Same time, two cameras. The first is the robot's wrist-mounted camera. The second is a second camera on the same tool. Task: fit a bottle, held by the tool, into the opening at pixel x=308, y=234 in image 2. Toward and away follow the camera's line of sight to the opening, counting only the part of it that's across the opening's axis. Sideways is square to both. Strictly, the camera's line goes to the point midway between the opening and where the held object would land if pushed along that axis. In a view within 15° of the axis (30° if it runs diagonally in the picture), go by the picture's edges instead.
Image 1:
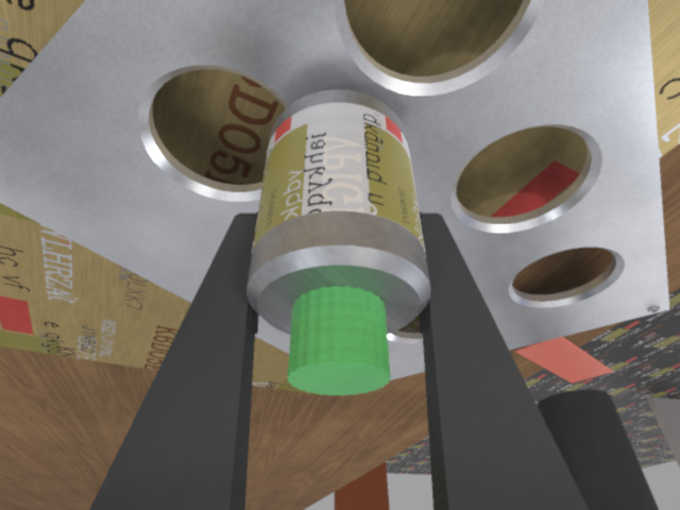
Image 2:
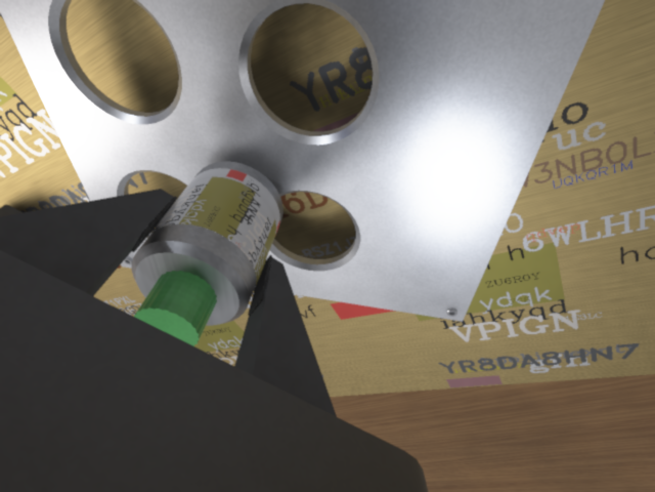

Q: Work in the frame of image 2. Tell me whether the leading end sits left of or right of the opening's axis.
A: left

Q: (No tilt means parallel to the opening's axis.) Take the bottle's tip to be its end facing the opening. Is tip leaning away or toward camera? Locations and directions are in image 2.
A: away

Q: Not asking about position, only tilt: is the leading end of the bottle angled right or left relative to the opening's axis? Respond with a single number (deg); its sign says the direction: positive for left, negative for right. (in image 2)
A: +1

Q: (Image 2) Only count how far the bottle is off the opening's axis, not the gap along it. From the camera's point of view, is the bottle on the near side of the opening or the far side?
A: The near side.

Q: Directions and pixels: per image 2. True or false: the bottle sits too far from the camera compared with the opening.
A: False
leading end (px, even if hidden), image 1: [338, 146]
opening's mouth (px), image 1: [224, 144]
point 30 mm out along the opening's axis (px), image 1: [199, 240]
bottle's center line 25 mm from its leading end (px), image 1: [338, 230]
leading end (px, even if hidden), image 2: [239, 199]
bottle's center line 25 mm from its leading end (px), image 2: [212, 248]
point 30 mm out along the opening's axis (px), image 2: [287, 297]
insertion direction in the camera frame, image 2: [0.18, -0.66, 0.73]
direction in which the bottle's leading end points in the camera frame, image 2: [0.14, -0.65, 0.75]
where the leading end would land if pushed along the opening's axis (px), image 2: [242, 194]
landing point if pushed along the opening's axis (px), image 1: [338, 137]
